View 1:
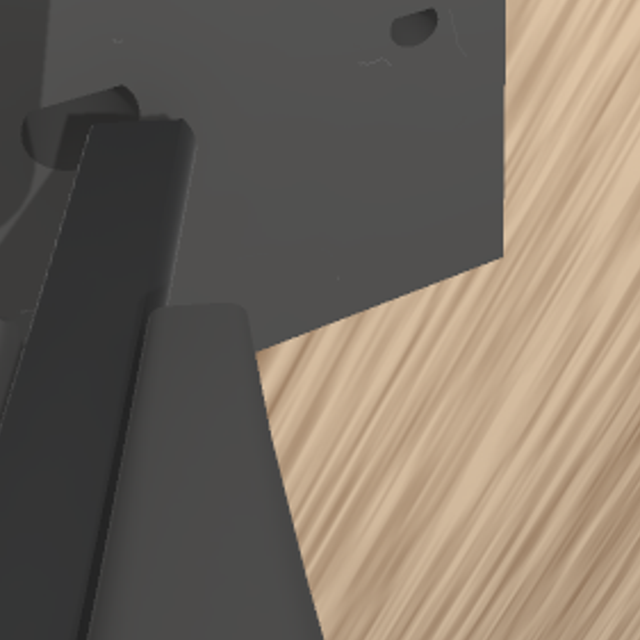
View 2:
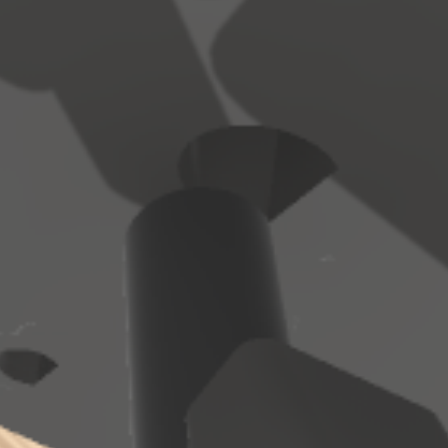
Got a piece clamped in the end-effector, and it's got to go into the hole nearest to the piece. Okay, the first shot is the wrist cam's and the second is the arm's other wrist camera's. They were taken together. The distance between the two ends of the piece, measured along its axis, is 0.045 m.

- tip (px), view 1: (143, 140)
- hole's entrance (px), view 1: (81, 124)
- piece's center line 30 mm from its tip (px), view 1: (63, 472)
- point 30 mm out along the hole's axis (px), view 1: (158, 415)
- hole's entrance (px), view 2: (259, 177)
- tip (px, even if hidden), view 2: (198, 243)
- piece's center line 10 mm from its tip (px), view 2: (211, 359)
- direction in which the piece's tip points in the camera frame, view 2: [0.00, -0.46, 0.89]
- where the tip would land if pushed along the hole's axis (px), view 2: (205, 202)
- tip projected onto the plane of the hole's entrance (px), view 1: (136, 118)
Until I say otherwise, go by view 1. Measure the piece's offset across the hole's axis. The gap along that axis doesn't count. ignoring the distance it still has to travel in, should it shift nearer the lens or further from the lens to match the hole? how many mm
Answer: nearer the lens, 1 mm
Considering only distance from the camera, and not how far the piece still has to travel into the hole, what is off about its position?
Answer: It is too far from the camera
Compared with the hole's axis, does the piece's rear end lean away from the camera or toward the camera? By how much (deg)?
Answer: toward, 3°
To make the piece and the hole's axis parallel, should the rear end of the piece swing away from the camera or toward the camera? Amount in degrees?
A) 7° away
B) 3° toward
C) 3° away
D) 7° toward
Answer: C
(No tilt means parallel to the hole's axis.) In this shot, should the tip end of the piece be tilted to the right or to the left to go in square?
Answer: It should be tilted to the left.
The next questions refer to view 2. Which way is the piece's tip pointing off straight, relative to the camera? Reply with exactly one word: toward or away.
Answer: away
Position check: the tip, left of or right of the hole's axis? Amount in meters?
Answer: left, 0.003 m
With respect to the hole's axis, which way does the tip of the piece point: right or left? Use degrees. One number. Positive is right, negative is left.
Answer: -10
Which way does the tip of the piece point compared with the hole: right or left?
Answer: Left
